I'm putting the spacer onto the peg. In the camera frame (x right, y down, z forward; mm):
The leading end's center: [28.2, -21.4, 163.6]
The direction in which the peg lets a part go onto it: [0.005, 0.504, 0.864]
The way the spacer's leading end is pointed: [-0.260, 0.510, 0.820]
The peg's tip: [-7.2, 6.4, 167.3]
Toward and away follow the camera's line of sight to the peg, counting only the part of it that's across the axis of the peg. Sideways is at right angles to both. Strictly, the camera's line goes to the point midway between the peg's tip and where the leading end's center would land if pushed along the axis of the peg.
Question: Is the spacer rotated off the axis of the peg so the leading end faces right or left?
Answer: Left

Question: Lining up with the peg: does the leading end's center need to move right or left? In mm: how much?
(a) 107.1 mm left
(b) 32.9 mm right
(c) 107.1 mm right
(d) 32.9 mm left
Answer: d

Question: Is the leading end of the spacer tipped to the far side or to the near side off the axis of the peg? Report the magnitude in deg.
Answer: 3 degrees to the near side

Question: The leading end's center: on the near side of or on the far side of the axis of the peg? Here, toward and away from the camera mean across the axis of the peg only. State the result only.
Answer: Far side
